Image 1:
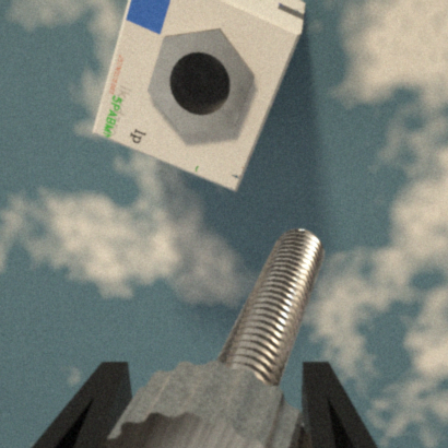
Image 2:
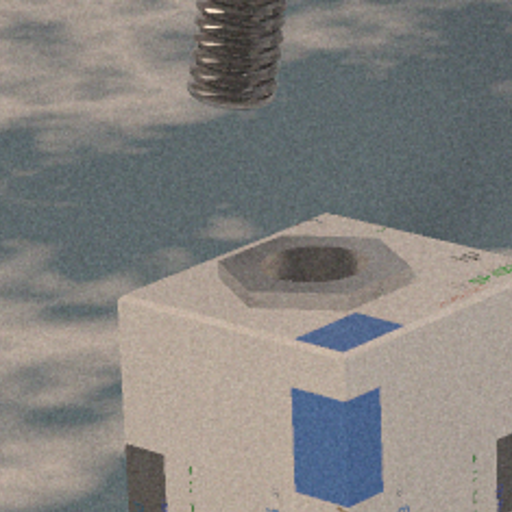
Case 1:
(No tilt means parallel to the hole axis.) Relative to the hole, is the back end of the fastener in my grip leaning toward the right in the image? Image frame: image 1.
No

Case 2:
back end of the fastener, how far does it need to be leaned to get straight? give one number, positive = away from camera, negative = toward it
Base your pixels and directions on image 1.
-2°

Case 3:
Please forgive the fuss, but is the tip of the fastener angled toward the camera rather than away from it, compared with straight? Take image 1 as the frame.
Yes

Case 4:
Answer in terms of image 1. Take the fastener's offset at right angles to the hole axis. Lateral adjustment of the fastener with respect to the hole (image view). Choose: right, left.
Left

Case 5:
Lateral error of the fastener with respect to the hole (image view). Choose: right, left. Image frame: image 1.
Right

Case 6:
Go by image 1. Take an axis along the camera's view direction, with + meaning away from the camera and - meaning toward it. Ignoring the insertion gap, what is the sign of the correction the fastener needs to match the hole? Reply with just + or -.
-
